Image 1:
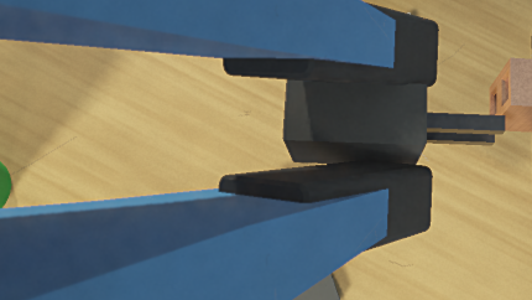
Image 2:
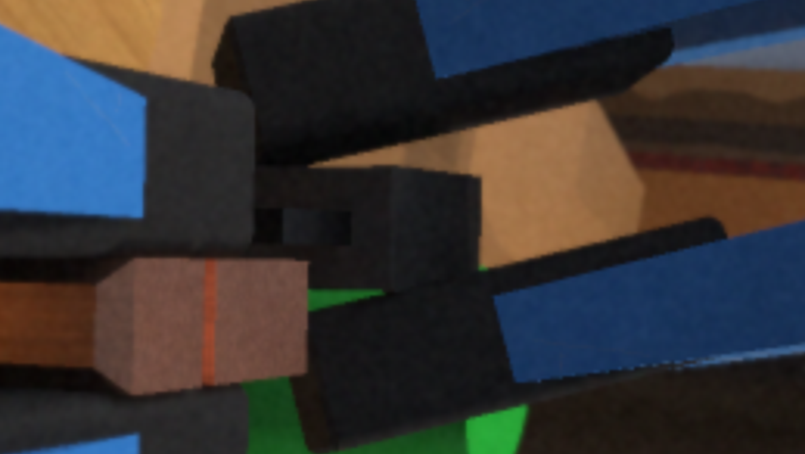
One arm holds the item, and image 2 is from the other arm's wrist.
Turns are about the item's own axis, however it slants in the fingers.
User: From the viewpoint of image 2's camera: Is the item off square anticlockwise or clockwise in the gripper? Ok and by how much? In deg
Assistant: clockwise, 16.0°

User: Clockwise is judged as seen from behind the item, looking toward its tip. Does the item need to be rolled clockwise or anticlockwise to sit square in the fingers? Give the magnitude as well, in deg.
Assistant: clockwise, 16.0°

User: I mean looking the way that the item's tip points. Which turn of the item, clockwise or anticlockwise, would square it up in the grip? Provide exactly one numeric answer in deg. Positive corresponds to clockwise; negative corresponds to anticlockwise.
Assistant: 16.0
